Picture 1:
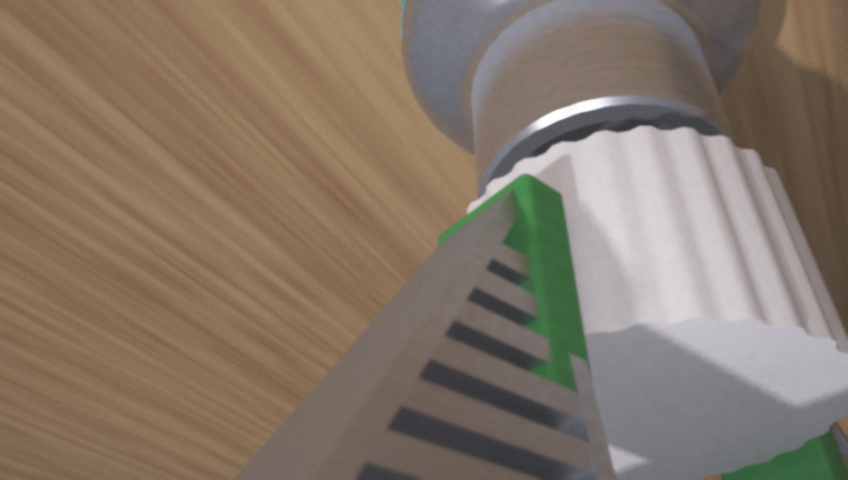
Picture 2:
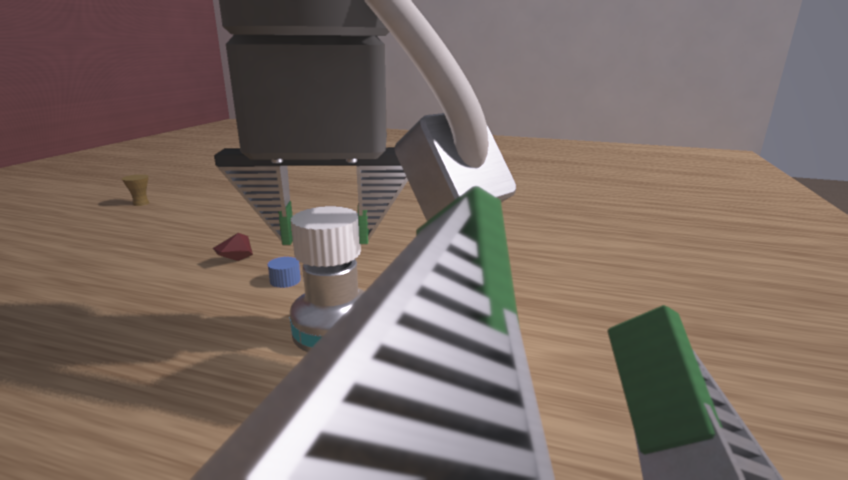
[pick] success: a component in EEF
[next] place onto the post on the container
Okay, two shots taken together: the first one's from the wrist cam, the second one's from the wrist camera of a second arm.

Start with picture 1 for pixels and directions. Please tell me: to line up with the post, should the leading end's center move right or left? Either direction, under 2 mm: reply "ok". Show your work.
Leading end at [615, 246], post at [607, 199]
Gap along the axis ≈ 6.0 mm
Pushed straight on, it lands at [606, 204]
Its miss has a component of 1.9 px left
Scale that way ≈ 9.1 px/mm
Offset = 1.9 / 9.1 = 0.2 mm
=> ok
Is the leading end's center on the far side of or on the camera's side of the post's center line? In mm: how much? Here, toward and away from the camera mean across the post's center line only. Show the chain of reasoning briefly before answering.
Picture 1: leading end at [615, 246], post at [607, 199]
Picture 2: leading end at [327, 252], post at [329, 263]
Let g be the gap along the axis, d the offset away from picture 1's camera, and s the offset to the right in picture 1
s ≈ -0.2 mm
In picture 1 it looks 5.2 mm out along the axis: 0.77 g + 0.64 d = 5.2
In picture 2 it looks -0.6 mm across the axis (right is positive): -0.76 d - 0.65 s = -0.6
Solving: g = 6.0 mm, d = 1.0 mm
=> Far side, 1.0 mm
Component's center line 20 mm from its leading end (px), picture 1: [651, 419]
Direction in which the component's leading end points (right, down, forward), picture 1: [-0.01, -0.79, 0.62]
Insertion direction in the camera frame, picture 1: [-0.01, -0.79, 0.62]
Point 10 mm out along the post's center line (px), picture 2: [328, 246]
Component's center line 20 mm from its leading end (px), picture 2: [325, 217]
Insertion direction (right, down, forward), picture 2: [-0.01, 0.93, 0.38]
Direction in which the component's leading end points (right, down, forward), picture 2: [-0.01, 0.92, 0.38]
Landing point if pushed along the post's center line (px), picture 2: [328, 262]
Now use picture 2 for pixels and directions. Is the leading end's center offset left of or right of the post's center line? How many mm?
Left, 0.6 mm
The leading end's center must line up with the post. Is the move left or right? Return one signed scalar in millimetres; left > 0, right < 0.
-0.6
